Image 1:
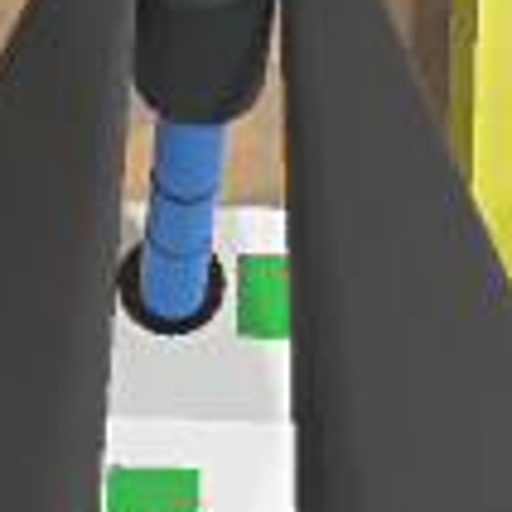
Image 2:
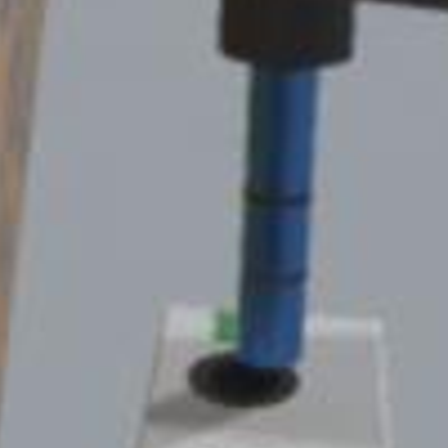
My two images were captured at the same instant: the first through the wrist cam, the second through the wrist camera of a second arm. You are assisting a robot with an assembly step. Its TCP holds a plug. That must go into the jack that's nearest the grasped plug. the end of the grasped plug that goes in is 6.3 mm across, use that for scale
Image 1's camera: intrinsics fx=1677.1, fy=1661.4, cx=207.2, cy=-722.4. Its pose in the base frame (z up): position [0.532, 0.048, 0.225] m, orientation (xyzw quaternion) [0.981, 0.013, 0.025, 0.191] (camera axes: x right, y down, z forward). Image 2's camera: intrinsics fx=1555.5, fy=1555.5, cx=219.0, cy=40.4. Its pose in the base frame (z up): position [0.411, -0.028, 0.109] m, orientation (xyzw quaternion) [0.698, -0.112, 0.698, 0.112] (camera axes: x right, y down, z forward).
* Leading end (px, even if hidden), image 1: [171, 292]
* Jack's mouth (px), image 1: [171, 282]
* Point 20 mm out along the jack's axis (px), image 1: [177, 140]
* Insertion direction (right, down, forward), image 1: [-0.04, 0.91, 0.41]
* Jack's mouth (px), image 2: [243, 378]
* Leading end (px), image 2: [269, 361]
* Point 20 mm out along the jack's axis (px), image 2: [253, 181]
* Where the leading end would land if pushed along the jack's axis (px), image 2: [267, 380]
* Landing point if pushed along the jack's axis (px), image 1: [171, 305]
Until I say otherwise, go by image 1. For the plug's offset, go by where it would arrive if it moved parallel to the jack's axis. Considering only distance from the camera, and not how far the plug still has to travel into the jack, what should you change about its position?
Move it farther from the camera
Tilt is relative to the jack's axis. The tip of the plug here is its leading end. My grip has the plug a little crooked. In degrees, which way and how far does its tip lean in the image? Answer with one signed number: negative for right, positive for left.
2.8°
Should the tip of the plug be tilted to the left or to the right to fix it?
The tip should be tilted to the right.
